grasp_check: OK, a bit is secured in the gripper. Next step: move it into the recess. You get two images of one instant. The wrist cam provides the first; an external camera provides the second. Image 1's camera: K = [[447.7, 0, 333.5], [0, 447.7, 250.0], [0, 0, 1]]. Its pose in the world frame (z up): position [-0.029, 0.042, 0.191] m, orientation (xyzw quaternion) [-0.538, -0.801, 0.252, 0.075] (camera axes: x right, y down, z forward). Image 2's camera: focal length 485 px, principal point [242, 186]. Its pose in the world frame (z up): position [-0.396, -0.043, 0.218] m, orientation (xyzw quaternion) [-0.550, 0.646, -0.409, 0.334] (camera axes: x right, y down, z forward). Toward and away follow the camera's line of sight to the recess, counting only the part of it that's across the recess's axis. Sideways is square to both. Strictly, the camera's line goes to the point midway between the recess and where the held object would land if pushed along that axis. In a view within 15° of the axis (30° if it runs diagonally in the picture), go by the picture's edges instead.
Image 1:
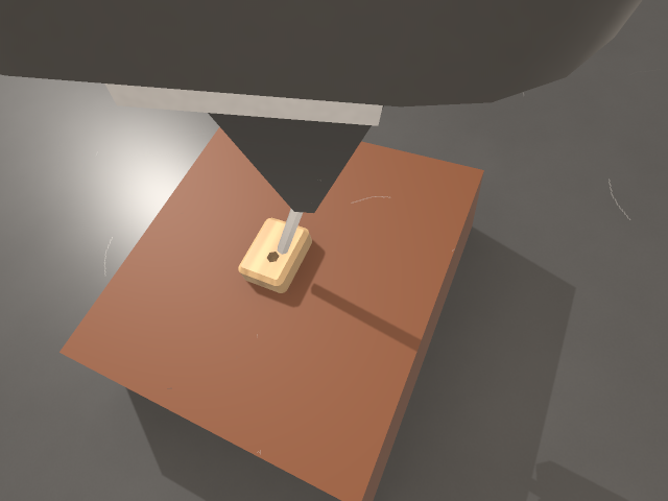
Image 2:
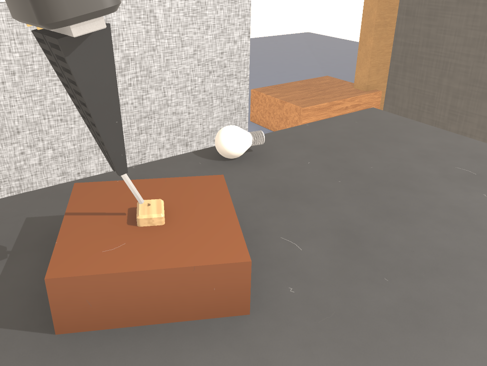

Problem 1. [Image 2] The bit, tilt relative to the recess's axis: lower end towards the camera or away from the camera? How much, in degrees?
Away, 14°
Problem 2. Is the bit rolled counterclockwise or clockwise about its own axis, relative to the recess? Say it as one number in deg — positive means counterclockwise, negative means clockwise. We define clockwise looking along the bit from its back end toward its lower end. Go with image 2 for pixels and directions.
21
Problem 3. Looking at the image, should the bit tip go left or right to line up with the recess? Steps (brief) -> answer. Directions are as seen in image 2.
Lower end at [141, 202], recess at [147, 204]
Gap along the axis ≈ 3.6 mm
Pushed straight in, it lands at [142, 206]
Its miss has a component of 5.6 px left
Scale that way ≈ 1.42 px/mm
Offset = 5.6 / 1.42 = 3.9 mm
Answer: Right
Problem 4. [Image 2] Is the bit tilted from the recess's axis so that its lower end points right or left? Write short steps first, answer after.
Lower end at [141, 202]
20 mm back along its center line: [129, 182]
If it were straight, that would be at [139, 176]
The difference has a component of 11.0 px left
At about 1.49 px/mm, that's 11.0 / 1.49 = 7.4 mm
Its back end leans asin(7.4 / 20) = 22° that way, so its lower end points right
Answer: Right
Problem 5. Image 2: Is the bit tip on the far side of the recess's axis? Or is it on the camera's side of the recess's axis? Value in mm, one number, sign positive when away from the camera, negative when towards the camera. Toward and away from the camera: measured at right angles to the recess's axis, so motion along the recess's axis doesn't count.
-2.2
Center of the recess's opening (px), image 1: [272, 256]
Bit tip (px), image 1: [282, 249]
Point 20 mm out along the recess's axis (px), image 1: [256, 228]
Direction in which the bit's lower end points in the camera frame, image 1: [-0.29, 0.53, 0.80]
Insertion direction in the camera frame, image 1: [0.15, 0.48, 0.86]
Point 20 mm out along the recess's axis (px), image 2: [145, 179]
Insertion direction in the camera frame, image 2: [-0.02, 0.90, 0.44]
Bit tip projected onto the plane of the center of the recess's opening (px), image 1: [284, 254]
